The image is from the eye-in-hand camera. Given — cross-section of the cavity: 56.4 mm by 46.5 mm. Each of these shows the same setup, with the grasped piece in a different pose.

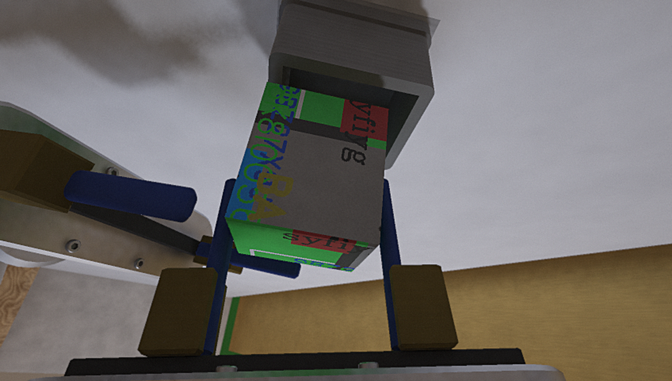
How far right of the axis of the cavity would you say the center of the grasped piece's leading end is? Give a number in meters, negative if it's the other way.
-0.008
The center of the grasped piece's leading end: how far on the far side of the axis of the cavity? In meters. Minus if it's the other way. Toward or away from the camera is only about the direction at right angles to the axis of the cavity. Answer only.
-0.001
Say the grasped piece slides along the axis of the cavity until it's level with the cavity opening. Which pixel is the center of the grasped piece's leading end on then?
[323, 118]
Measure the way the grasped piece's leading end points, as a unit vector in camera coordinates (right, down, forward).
[0.13, -0.88, 0.46]

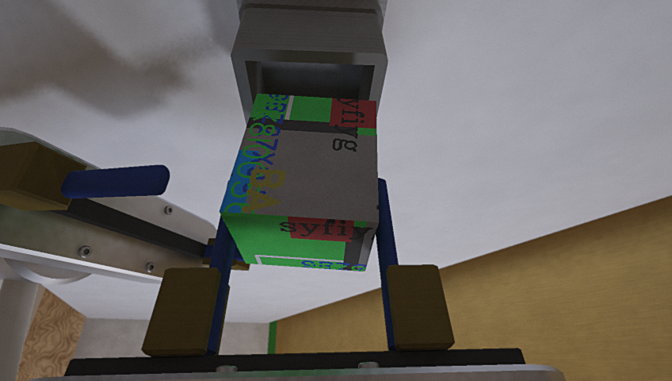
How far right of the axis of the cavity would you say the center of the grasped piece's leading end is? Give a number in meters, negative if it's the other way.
0.003
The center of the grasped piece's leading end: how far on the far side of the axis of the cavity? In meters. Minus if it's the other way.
0.000
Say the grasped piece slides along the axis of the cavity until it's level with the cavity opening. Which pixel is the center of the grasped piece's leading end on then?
[317, 106]
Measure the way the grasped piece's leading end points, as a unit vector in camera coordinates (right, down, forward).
[0.06, -0.81, 0.58]
